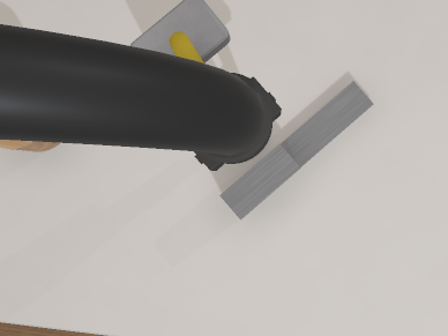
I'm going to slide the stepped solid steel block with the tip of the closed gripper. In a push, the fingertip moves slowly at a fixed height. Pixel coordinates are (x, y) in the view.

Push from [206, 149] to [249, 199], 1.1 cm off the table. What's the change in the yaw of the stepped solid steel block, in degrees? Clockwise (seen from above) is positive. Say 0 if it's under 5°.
-19
